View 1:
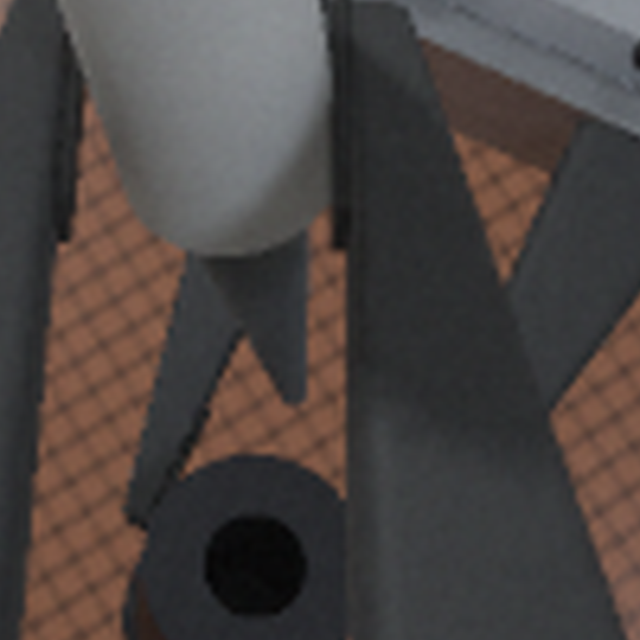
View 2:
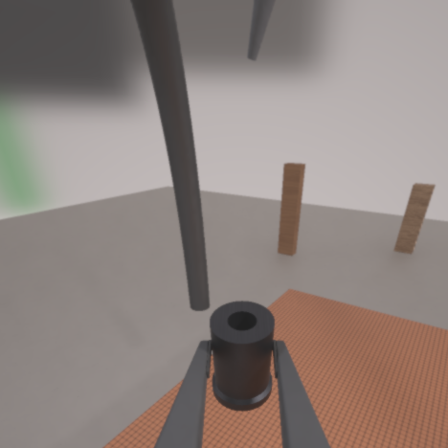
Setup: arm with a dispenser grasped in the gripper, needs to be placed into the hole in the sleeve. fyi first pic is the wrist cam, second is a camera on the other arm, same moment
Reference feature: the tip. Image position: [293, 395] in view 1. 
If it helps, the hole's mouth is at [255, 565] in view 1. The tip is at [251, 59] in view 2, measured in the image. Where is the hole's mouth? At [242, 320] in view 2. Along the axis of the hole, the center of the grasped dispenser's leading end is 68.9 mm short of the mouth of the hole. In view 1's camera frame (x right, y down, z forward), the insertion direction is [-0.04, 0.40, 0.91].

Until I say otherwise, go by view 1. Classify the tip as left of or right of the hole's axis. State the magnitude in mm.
Left, 2.1 mm
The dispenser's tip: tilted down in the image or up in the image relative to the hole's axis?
Down
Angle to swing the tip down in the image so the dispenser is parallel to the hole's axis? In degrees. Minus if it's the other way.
-11
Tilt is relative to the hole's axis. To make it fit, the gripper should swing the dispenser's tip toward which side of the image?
Left
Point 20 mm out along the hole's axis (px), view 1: [270, 527]
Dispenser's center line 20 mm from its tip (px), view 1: [258, 259]
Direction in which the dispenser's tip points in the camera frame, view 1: [0.15, 0.57, 0.81]
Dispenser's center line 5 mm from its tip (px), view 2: [258, 24]
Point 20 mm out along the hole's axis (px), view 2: [242, 272]
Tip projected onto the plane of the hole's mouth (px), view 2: [247, 318]
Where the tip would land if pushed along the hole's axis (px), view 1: [234, 566]
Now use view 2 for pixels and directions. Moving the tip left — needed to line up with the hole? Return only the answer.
Yes
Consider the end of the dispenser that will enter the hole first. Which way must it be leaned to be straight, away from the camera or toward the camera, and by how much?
Toward the camera, 5°
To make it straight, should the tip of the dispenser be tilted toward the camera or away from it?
The tip should be tilted 5° toward the camera.
